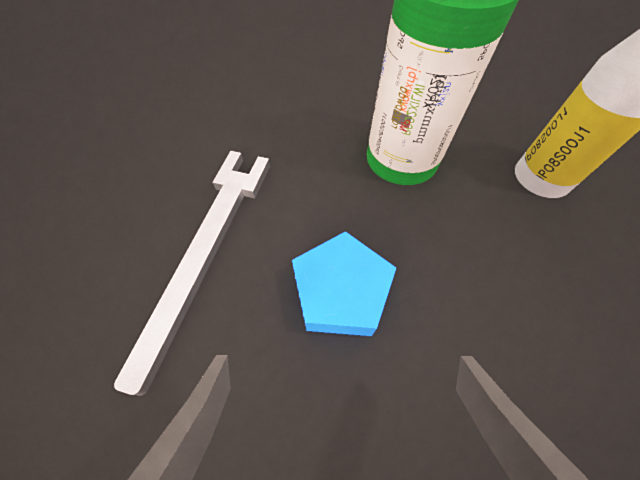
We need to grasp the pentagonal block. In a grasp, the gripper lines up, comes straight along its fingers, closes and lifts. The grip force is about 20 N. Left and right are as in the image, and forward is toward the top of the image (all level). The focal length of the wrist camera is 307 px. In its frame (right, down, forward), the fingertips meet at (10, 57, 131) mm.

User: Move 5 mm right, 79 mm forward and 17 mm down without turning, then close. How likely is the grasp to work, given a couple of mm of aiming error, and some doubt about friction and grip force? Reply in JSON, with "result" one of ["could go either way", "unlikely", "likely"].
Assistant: {"result": "unlikely"}

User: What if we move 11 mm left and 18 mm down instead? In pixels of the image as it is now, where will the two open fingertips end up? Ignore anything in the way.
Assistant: (215, 376) and (420, 377)

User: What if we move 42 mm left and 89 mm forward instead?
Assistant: (178, 203) and (350, 203)

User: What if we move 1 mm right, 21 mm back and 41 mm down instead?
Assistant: (245, 426) and (437, 426)

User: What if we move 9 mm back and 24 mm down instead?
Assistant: (239, 399) and (442, 399)
